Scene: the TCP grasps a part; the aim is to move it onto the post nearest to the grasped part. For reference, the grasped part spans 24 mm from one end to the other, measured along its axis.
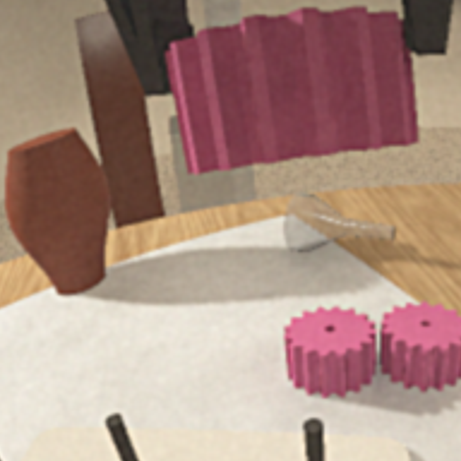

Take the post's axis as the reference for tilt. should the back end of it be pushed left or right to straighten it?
right
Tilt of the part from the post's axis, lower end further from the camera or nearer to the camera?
Nearer
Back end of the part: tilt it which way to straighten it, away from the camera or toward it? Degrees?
Toward the camera, 11°
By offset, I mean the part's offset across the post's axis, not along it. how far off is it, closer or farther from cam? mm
farther, 3 mm
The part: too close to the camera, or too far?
Too far
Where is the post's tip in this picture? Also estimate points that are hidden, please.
(313, 424)
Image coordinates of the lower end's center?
(303, 152)
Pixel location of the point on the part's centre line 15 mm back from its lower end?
(292, 76)
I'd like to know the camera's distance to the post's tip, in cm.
13.6 cm
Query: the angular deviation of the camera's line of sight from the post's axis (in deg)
48
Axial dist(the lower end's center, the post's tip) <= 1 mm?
No
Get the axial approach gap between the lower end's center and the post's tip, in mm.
67
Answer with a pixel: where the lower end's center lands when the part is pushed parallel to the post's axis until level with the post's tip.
(317, 417)
